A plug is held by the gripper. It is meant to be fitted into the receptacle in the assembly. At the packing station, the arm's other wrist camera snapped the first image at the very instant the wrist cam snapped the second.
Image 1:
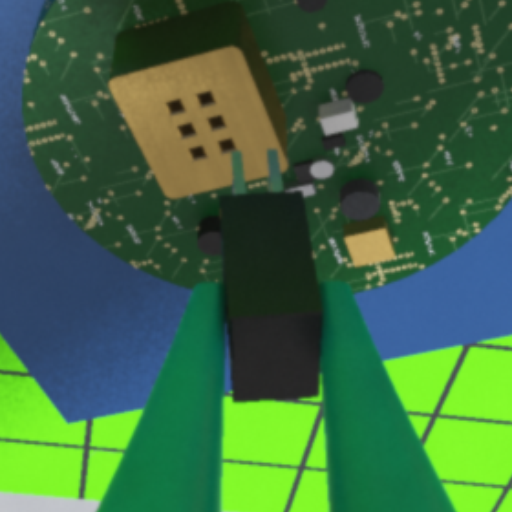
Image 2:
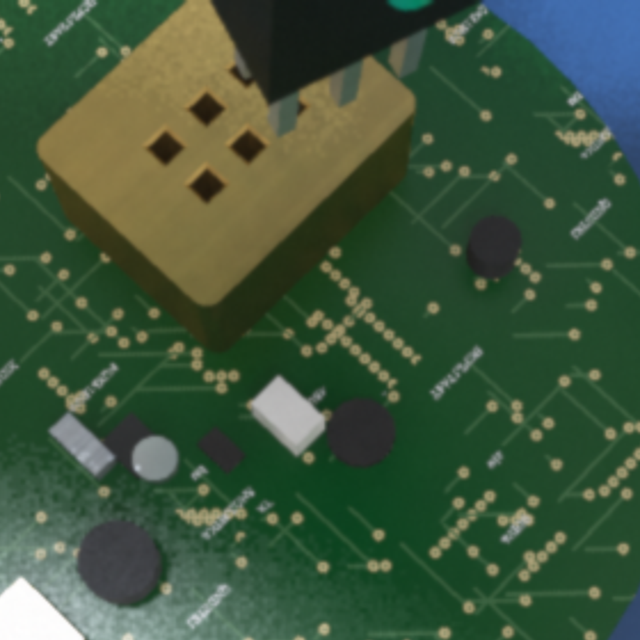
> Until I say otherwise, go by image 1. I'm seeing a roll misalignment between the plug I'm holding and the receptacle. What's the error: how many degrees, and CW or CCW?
17° CW
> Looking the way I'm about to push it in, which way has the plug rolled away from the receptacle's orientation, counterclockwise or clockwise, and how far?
Clockwise, 17°.
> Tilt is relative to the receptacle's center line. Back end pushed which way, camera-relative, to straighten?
Away from the camera.
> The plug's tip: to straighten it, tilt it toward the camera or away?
Toward, by 2°.
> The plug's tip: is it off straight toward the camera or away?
Away, by 2°.
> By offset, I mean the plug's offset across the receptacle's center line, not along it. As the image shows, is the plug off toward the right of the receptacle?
Yes
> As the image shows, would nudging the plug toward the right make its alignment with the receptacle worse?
Yes
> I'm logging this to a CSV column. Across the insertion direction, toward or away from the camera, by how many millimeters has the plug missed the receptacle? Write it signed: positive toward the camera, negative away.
5.6
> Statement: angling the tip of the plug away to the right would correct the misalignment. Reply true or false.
true
